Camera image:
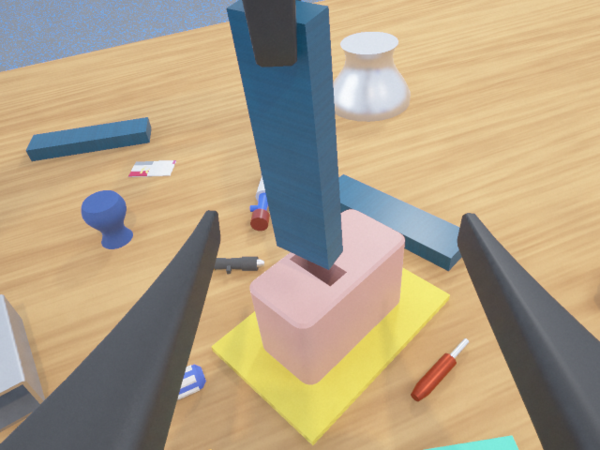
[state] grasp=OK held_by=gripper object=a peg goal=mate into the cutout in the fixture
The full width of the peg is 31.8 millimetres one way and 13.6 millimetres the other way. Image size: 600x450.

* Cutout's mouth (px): (317, 265)
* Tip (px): (309, 248)
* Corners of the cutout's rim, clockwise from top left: (289, 259), (306, 246), (347, 272), (330, 286)
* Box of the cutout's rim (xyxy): [289, 246, 347, 286]
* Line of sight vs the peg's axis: 40°
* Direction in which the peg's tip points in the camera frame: [0.10, 0.68, 0.73]
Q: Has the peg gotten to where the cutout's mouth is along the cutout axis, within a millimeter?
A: No
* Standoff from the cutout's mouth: 28.2 mm
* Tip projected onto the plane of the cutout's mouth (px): (313, 285)
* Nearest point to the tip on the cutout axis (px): (314, 229)
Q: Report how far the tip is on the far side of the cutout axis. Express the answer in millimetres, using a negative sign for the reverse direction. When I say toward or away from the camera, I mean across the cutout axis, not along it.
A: -14.4
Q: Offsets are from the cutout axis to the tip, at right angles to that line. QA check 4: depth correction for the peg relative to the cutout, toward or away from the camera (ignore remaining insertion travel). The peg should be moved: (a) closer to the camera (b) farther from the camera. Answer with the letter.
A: b
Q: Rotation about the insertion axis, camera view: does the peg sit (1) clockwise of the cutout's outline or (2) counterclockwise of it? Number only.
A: 2
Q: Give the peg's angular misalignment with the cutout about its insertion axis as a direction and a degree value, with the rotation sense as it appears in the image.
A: anticlockwise 10 deg
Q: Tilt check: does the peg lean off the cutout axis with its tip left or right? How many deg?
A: 1° right
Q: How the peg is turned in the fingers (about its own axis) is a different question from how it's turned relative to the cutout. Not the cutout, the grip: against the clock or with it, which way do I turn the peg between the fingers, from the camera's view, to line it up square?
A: against
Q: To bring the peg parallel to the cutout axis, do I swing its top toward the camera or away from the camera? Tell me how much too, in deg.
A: 5° away
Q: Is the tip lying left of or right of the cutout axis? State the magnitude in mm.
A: 3.5 mm left
